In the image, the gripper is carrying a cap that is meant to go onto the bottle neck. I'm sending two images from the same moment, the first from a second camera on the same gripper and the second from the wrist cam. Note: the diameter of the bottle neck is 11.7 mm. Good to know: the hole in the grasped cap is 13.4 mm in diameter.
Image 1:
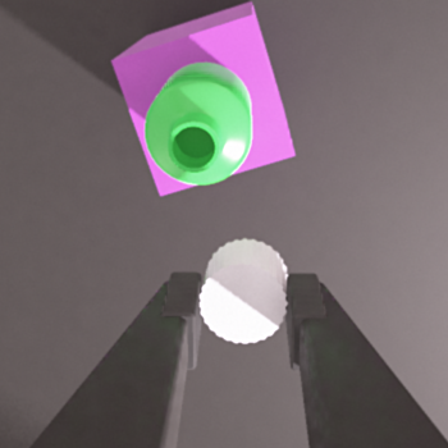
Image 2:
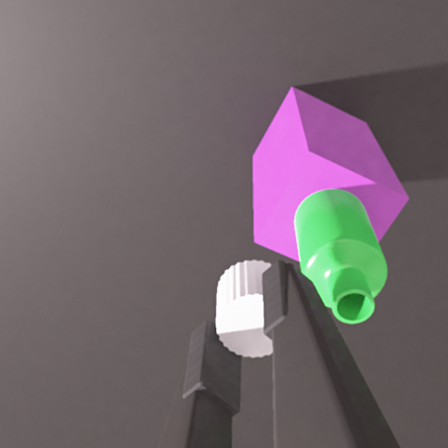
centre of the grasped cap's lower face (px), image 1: [246, 276]
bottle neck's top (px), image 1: [193, 147]
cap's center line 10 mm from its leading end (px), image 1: [244, 296]
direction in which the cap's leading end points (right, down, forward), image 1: [0.07, -0.32, 0.94]
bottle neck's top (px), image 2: [353, 307]
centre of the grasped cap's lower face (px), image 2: [252, 290]
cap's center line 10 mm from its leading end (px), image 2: [254, 315]
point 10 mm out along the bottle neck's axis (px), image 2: [360, 333]
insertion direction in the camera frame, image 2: [0.00, -0.36, 0.93]
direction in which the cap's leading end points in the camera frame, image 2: [-0.04, -0.32, 0.95]
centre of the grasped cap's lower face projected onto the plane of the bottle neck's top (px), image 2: [252, 274]
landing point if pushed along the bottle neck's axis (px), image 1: [246, 265]

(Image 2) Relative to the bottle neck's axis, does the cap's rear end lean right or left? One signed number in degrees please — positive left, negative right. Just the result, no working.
-2

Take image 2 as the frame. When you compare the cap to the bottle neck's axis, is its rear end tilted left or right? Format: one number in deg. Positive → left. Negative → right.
-2

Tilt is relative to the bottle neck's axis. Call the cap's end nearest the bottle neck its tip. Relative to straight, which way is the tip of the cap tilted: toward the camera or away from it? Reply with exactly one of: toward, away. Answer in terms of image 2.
away

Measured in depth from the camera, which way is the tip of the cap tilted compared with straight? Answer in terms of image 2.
Away from the camera

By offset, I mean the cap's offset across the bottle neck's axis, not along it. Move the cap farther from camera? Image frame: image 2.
Yes

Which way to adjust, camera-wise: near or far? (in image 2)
Far.
